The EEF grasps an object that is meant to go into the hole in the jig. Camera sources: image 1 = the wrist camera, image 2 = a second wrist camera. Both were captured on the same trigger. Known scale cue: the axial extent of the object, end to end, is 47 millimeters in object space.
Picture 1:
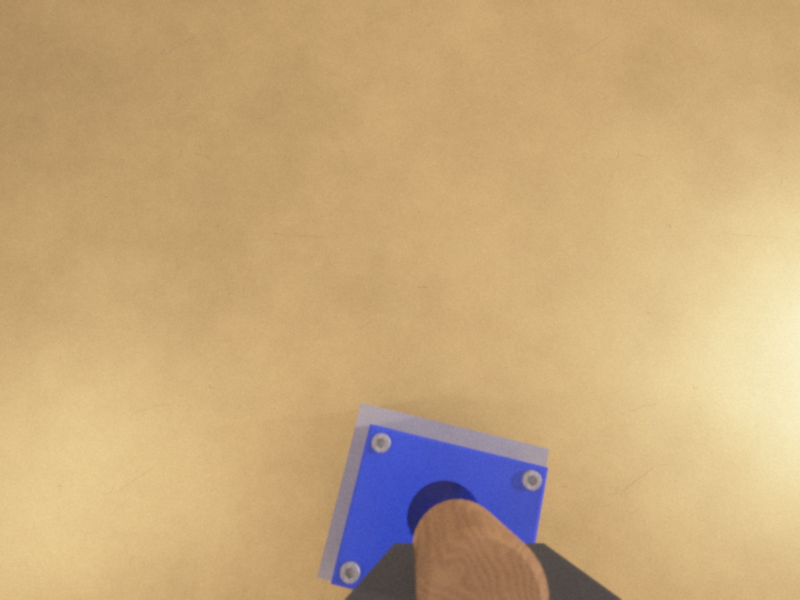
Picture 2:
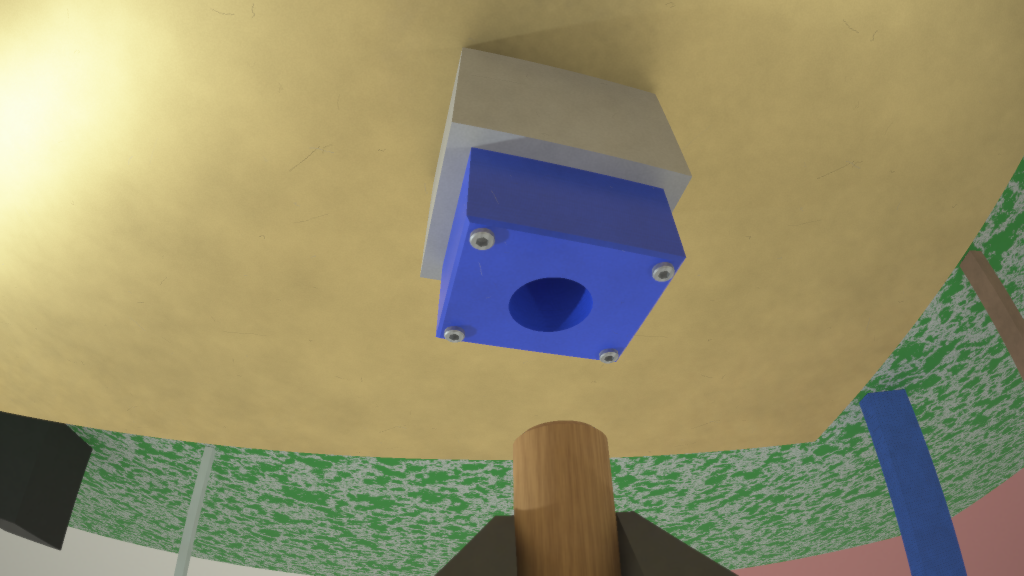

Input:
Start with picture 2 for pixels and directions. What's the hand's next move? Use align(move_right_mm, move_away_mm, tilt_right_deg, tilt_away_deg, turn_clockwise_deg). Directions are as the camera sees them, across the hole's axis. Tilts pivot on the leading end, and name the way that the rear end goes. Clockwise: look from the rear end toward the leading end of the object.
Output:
align(0.1, 0.3, 0, 0, 0)
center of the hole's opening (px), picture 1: (444, 520)
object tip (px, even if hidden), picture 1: (458, 547)
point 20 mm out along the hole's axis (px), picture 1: (449, 530)
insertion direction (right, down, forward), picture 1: [0.00, 0.23, 0.97]
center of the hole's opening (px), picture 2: (550, 306)
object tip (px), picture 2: (559, 438)
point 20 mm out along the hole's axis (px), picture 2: (554, 360)
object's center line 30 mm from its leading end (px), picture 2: (566, 551)
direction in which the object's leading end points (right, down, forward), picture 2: [0.00, -0.74, 0.67]
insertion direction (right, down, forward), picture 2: [0.00, -0.74, 0.67]
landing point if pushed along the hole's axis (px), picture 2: (550, 305)
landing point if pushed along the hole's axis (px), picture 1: (444, 521)
